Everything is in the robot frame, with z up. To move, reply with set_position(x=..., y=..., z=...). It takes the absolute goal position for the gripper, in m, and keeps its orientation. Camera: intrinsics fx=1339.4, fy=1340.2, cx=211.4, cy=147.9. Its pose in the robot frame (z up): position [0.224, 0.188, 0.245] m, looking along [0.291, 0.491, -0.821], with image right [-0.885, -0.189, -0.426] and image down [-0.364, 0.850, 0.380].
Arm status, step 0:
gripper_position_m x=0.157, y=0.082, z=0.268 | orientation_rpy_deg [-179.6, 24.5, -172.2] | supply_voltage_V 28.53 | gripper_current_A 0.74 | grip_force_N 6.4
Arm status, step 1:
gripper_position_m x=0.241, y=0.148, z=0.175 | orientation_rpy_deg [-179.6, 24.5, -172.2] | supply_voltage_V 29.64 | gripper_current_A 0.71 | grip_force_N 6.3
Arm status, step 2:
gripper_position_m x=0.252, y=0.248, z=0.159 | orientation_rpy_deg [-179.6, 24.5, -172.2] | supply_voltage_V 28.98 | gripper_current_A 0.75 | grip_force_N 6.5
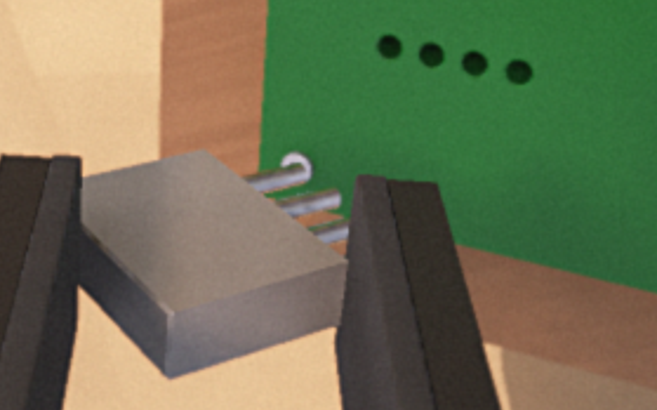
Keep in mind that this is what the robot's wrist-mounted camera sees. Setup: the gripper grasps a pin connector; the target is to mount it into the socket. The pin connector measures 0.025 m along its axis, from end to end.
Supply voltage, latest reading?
28.98 V
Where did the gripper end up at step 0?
x=0.157, y=0.082, z=0.268
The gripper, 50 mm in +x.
set_position(x=0.302, y=0.248, z=0.159)
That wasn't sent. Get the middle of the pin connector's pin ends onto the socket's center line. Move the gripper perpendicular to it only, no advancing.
set_position(x=0.254, y=0.249, z=0.159)
